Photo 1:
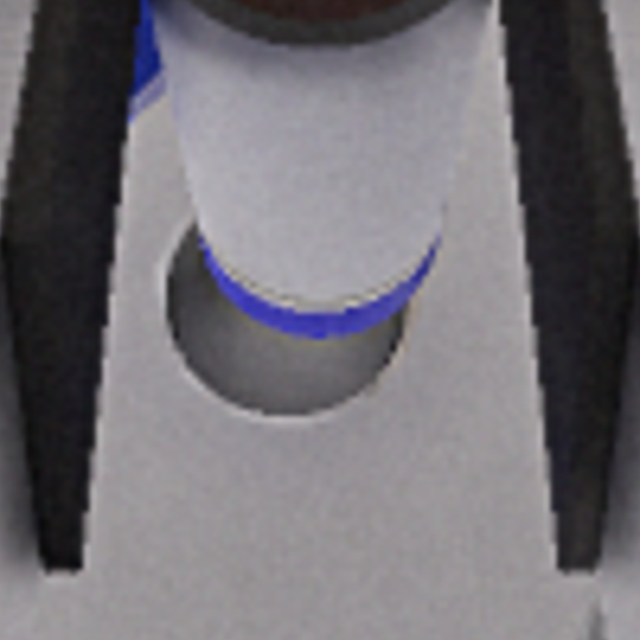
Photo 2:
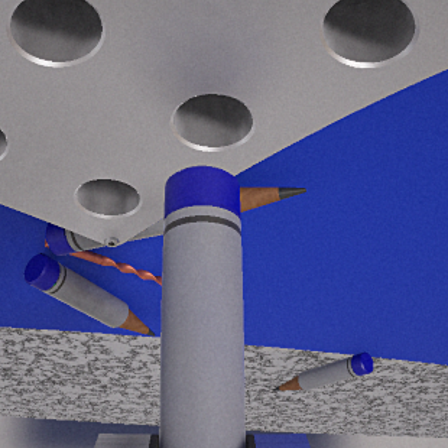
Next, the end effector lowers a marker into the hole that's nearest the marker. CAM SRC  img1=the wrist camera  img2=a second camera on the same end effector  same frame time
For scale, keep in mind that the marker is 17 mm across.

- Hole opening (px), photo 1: [286, 296]
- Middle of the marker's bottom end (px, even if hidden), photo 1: [319, 225]
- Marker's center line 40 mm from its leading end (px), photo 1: [319, 60]
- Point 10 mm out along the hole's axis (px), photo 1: [287, 281]
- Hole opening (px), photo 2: [213, 124]
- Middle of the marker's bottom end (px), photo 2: [202, 183]
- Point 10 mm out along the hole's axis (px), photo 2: [212, 154]
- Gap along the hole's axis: 16.2 mm
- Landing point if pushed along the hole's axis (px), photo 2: [203, 133]
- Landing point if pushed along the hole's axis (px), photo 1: [316, 254]
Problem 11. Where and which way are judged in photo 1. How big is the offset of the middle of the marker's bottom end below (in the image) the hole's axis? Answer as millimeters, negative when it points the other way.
-3.3
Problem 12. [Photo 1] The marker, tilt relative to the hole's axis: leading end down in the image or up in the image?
Down
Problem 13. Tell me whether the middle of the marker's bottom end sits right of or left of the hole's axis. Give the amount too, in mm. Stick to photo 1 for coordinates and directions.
Right, 2.3 mm
